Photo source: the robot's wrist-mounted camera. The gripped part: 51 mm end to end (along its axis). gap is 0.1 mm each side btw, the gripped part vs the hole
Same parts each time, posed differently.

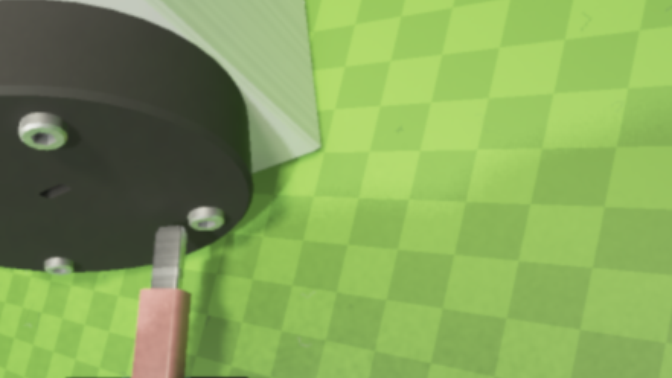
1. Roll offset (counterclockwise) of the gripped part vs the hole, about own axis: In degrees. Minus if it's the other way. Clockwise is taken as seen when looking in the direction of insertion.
-9
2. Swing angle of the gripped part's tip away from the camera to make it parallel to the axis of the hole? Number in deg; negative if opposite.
+7
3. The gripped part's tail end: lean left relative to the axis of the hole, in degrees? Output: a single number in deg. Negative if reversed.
+6
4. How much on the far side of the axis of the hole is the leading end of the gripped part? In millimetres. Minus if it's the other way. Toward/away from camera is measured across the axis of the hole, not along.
+8.3

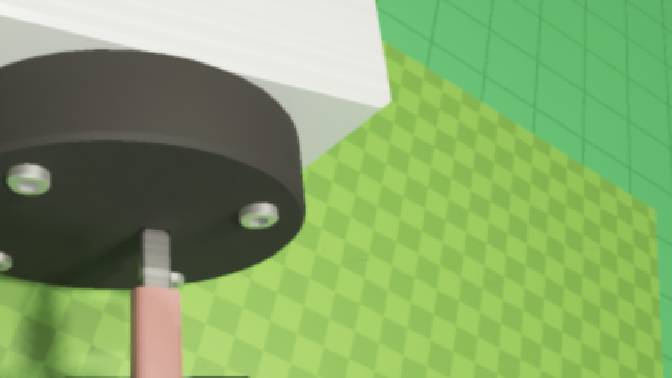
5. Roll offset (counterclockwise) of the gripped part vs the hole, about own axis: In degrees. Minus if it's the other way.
0
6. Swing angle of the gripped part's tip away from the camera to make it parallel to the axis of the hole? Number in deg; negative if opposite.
0
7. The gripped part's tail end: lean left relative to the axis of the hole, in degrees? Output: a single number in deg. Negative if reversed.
0
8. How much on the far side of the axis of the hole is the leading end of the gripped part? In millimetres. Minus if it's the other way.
0.0

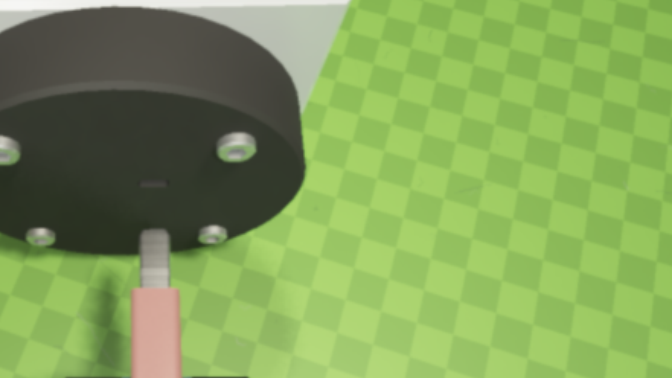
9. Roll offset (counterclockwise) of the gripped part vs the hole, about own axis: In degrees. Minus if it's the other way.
0
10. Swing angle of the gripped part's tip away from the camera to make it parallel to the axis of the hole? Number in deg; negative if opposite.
0
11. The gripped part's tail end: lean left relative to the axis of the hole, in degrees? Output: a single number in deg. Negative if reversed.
0
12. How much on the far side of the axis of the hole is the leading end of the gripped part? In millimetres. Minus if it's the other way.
0.0

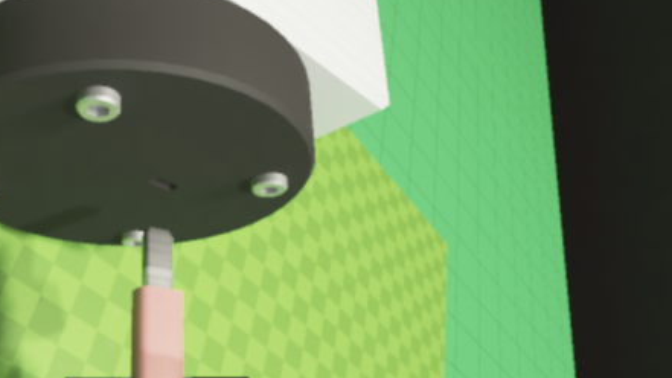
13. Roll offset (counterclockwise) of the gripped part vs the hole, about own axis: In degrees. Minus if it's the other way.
+15
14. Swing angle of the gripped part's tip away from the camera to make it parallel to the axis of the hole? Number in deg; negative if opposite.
0
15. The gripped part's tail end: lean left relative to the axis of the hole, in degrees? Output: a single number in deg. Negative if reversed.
0
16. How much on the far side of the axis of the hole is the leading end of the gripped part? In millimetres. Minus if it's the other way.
0.0

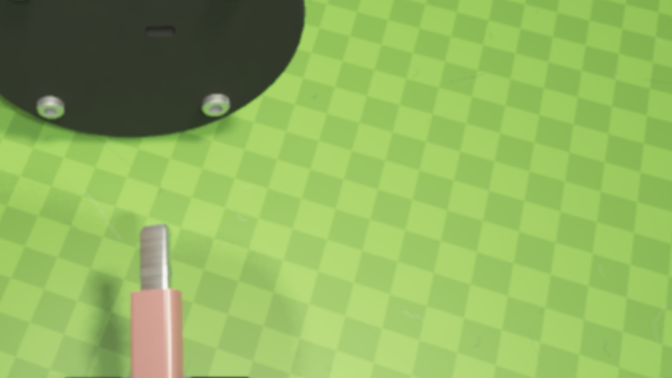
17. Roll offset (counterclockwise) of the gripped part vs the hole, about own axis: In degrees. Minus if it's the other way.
+30
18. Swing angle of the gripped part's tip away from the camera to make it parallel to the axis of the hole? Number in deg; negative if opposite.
+10
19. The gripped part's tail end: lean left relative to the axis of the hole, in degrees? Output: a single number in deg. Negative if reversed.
0
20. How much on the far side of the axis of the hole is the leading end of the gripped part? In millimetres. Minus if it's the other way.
-0.9

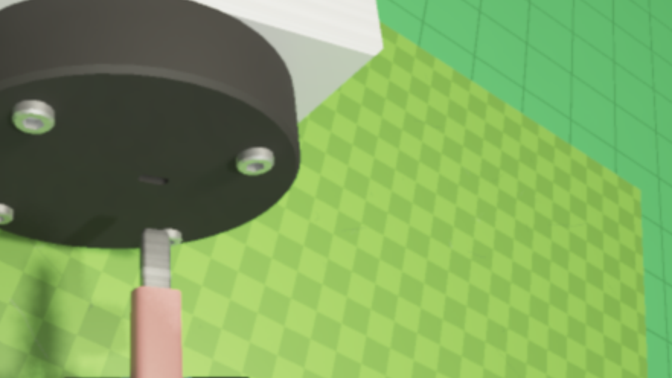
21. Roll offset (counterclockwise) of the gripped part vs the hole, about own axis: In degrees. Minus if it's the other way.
0
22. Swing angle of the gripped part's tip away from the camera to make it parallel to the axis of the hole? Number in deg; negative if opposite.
0
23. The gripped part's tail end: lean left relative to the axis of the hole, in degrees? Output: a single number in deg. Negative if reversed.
0
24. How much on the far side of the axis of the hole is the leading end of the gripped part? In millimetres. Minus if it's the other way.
0.0

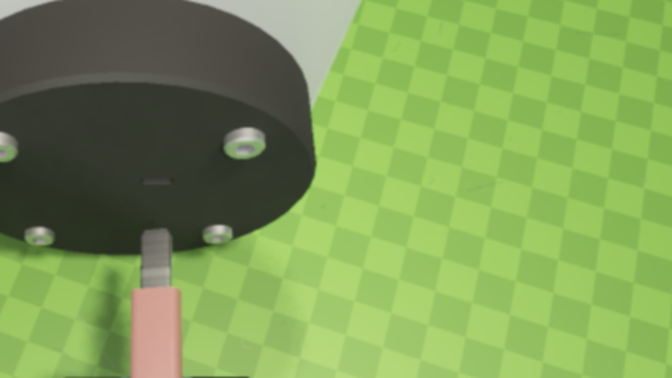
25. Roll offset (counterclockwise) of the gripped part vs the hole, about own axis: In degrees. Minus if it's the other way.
+14
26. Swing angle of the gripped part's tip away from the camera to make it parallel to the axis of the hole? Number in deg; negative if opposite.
0
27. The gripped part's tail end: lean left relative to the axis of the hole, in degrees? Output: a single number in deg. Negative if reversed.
+1
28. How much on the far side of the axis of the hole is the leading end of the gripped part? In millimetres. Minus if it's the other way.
+4.2

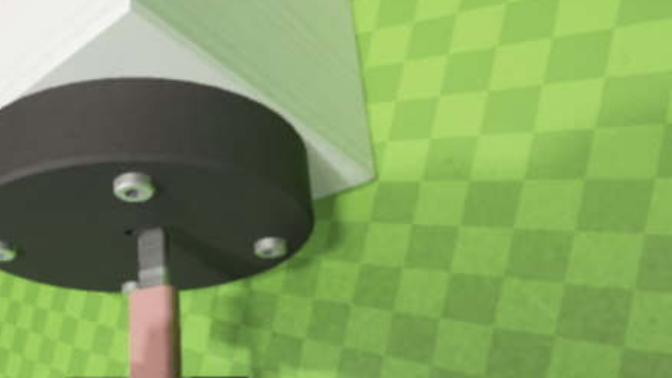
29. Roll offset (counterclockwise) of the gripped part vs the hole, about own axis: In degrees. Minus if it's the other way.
-13
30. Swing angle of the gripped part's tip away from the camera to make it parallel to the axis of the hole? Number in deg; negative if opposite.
0
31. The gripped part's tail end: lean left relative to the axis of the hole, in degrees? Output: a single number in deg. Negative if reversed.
0
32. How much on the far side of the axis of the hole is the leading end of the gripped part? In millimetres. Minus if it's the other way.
-2.7
